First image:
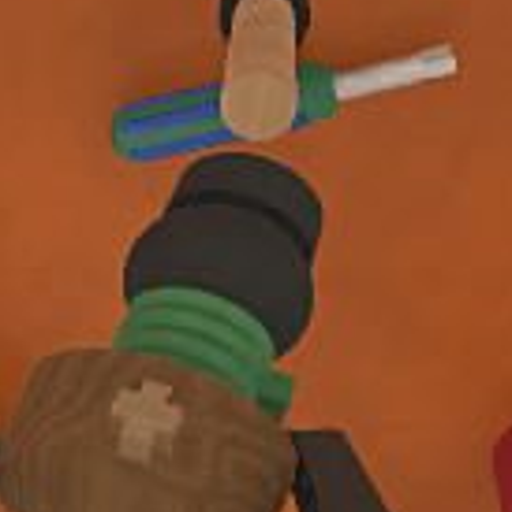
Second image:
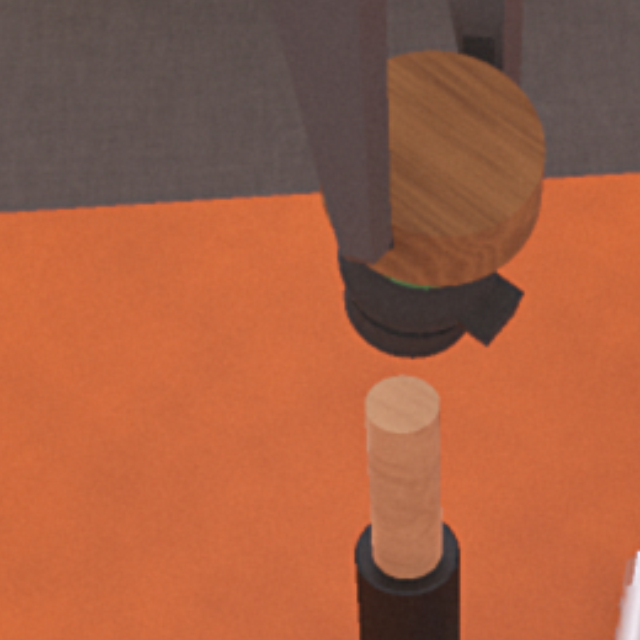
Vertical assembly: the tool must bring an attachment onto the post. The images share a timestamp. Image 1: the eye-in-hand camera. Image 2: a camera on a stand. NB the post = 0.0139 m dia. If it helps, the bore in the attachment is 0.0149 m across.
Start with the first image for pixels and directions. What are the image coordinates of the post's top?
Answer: (258, 107)

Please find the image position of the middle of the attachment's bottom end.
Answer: (249, 207)

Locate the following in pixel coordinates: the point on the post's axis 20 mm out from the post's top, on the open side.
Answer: (254, 161)

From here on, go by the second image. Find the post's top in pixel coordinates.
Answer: (402, 404)

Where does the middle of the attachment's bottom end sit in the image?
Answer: (409, 299)

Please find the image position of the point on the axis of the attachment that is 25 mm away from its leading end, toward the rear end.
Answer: (422, 233)

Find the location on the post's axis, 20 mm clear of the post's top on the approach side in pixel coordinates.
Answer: (400, 332)

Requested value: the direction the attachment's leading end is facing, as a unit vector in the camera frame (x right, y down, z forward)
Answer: [-0.16, 0.39, 0.91]

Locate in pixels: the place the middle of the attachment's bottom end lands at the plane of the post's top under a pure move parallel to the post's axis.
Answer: (412, 409)

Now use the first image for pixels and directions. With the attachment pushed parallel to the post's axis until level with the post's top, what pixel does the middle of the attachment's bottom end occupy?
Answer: (256, 118)

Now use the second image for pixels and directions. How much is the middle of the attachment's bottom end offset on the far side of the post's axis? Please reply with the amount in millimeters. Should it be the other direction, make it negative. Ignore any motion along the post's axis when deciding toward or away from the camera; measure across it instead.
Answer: -1.3

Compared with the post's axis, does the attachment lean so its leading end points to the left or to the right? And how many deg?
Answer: 5° left

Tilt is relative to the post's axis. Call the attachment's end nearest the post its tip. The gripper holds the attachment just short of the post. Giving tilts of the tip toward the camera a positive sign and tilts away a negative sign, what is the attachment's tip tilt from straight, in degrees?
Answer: -17°

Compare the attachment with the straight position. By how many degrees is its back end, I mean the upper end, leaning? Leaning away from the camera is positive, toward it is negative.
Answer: -17°

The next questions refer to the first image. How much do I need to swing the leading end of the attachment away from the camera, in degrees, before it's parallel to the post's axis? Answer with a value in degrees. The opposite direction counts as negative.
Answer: 14

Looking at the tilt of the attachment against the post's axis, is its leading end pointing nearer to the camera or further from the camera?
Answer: Nearer
